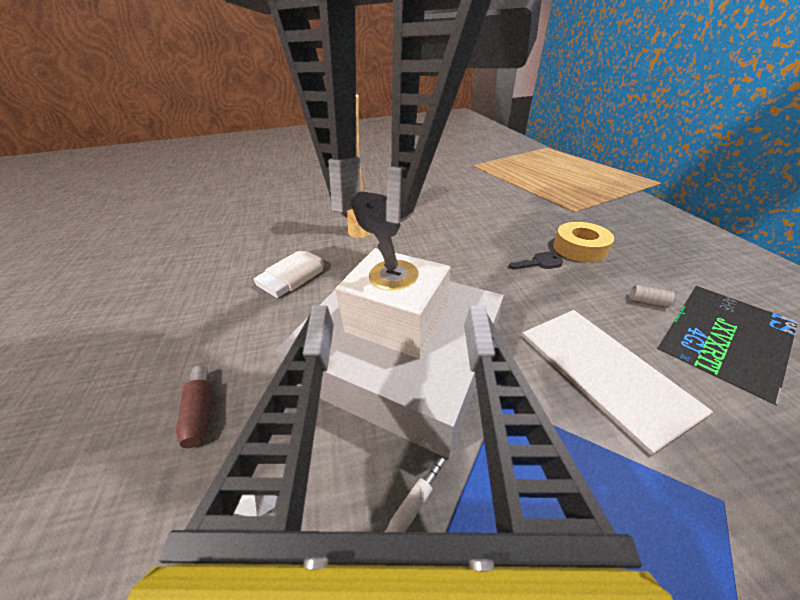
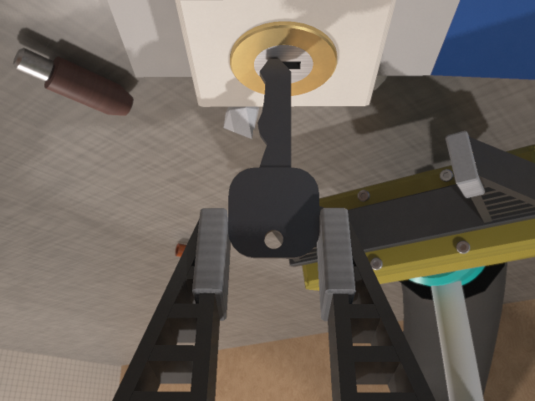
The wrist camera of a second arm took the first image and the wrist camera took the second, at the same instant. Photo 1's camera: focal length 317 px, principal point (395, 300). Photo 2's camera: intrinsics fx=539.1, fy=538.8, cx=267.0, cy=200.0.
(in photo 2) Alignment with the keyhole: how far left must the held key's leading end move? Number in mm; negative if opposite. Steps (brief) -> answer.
Tip at (274, 61), keyhole at (283, 65)
Gap along the axis ≈ 0.5 mm
Pushed straight in, it lands at (274, 59)
Its miss has a component of 9.4 px left
Scale that way ≈ 4.35 px/mm
Offset = 9.4 / 4.35 = 2.2 mm
Final answer: -2.2
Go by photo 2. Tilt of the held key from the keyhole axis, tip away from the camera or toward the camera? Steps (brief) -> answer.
If it were straight, the held key would be seen about 50° from end-on
It's seen about 66° from end-on
Its back end leans 66 - 50 = 16° away from the camera, so its tip points toward the camera
Final answer: Toward
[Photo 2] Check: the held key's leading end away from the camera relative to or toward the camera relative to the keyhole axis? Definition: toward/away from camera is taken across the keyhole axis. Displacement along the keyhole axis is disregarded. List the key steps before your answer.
Photo 2: tip at (274, 61), keyhole at (283, 65)
Photo 1: tip at (391, 268), keyhole at (393, 272)
Let g be the gap along the axis, d the offset away from photo 2's camera, and s the offset to the right in photo 2
s ≈ -2.2 mm
In photo 2 it looks -1.0 mm out along the axis: 0.77 g + 0.64 d + 0.01 s = -1.0
In photo 1 it looks 2.1 mm out along the axis: 0.81 g - 0.51 d - 0.29 s = 2.1
Solving: g = 0.5 mm, d = -2.1 mm
Final answer: Toward
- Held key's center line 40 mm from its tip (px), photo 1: (373, 205)
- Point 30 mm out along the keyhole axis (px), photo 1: (389, 217)
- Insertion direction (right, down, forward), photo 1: [0.05, 0.75, 0.66]
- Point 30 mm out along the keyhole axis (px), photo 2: (284, 179)
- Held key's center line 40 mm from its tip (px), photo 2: (273, 235)
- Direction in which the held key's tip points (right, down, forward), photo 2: [0.00, -0.99, 0.16]
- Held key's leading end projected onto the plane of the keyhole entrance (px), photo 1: (391, 269)
